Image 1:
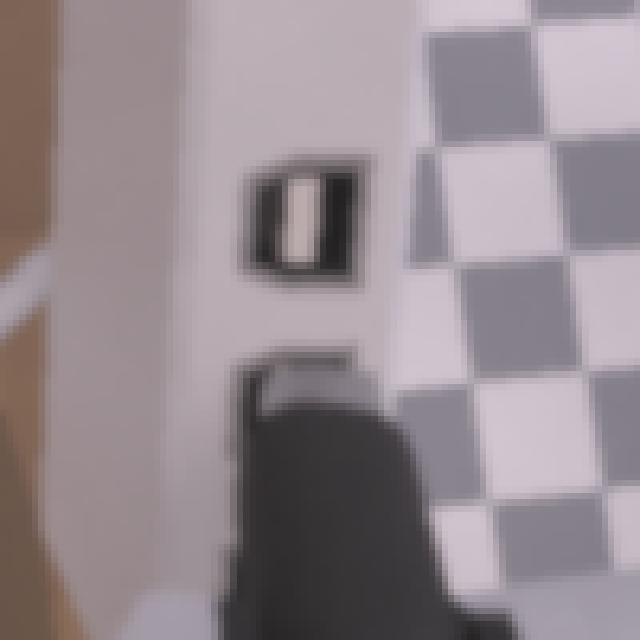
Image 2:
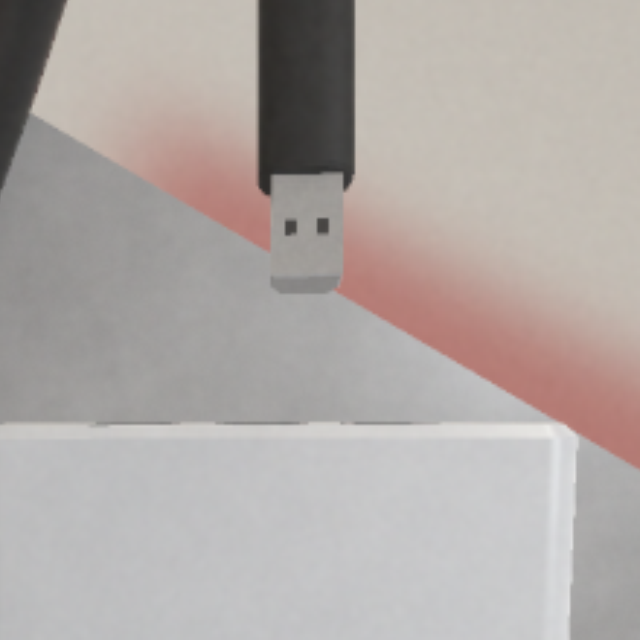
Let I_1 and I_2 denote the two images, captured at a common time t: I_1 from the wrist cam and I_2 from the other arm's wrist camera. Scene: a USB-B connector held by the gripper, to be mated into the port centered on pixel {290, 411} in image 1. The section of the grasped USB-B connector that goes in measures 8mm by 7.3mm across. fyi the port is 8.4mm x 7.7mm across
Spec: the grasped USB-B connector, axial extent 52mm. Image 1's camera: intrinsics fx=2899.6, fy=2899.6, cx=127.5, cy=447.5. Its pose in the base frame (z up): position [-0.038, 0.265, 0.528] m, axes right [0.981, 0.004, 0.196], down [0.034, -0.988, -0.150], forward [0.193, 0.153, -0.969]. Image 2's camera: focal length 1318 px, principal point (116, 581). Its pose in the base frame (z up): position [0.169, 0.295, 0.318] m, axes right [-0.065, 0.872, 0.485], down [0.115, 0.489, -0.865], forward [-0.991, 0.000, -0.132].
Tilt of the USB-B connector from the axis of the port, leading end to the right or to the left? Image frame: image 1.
right
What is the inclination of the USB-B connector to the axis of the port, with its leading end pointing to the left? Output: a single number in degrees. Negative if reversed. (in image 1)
-11
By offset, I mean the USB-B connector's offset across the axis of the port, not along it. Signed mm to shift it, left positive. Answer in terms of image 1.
-2.4 mm
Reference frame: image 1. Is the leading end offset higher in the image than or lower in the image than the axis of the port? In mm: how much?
higher, 5.3 mm
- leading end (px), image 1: (313, 418)
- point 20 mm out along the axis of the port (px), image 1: (361, 511)
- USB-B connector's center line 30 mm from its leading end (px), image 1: (341, 587)
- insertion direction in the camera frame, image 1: [-0.19, -0.35, 0.92]
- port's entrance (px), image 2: (260, 424)
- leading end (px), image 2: (305, 285)
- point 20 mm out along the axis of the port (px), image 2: (262, 245)
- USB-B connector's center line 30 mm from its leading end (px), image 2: (305, 32)
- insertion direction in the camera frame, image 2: [0.00, 0.99, 0.13]
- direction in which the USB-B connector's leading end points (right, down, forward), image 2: [-0.01, 1.00, -0.06]
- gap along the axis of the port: 15.8 mm
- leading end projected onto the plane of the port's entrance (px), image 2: (303, 423)
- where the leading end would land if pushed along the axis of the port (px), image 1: (260, 345)
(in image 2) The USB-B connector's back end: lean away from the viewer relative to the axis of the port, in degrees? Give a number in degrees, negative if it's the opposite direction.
11
